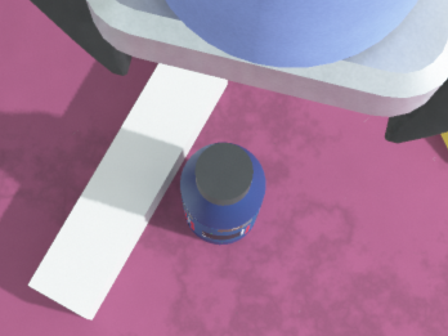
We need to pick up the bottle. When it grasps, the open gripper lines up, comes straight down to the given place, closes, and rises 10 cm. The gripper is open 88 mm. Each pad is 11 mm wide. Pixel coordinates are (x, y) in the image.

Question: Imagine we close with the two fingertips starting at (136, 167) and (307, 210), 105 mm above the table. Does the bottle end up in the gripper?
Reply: Yes.
